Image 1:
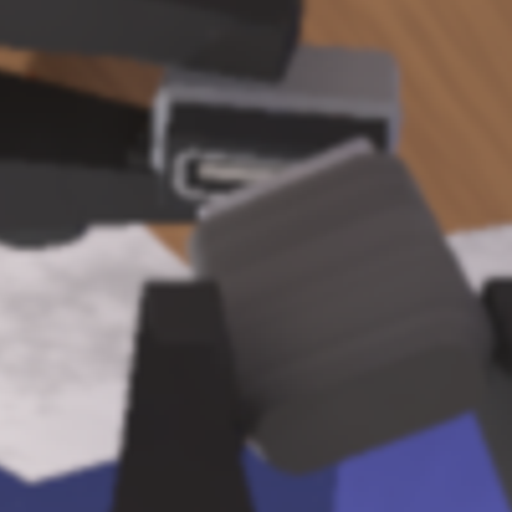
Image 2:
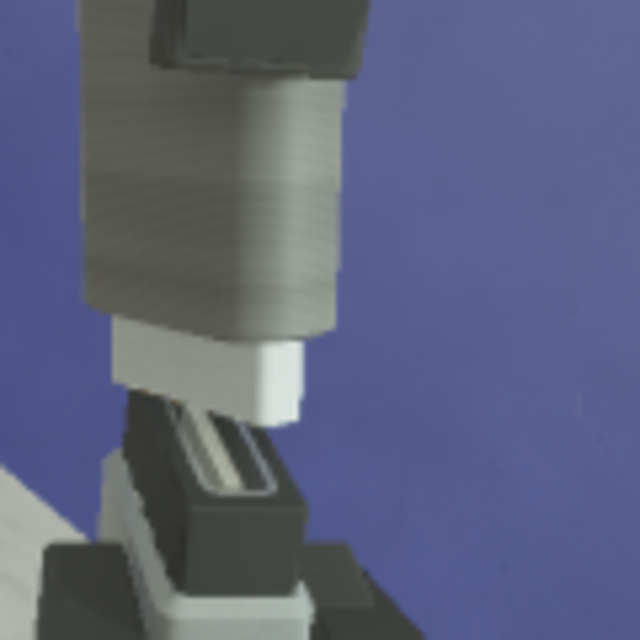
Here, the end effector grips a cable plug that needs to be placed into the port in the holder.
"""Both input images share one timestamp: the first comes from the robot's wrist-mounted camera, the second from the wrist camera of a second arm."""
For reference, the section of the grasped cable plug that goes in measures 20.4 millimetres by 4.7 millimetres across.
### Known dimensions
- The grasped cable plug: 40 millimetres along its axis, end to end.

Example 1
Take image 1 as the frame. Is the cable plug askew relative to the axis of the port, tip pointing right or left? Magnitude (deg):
12 degrees left
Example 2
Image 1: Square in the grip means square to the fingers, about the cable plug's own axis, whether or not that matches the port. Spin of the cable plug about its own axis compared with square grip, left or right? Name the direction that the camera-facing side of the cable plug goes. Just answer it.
Left
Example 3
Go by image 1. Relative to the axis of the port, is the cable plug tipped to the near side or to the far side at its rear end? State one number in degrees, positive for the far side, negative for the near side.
-3
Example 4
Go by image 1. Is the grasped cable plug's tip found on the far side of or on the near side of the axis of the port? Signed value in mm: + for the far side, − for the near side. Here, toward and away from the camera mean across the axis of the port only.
-1
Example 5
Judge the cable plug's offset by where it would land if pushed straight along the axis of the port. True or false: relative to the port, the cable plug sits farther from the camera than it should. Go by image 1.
False
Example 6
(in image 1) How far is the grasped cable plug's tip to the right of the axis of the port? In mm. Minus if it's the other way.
2
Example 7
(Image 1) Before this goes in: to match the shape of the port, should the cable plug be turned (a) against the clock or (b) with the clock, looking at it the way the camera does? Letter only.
b
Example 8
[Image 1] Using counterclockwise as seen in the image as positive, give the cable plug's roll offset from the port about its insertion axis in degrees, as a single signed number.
26
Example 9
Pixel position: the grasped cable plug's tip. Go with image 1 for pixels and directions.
(287, 187)
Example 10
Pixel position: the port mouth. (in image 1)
(271, 181)
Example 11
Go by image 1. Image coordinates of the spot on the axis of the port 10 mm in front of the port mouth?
(267, 230)
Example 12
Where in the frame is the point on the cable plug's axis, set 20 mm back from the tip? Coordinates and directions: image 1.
(324, 285)
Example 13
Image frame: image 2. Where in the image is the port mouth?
(212, 432)
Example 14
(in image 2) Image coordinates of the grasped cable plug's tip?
(200, 399)
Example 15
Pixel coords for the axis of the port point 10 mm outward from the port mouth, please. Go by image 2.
(226, 324)
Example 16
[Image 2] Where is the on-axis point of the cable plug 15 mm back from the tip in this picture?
(201, 225)
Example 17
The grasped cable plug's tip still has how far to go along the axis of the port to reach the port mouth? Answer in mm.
2 mm
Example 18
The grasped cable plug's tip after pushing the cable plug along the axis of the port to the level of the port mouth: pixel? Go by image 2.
(197, 422)
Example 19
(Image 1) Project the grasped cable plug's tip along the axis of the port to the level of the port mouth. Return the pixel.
(288, 176)
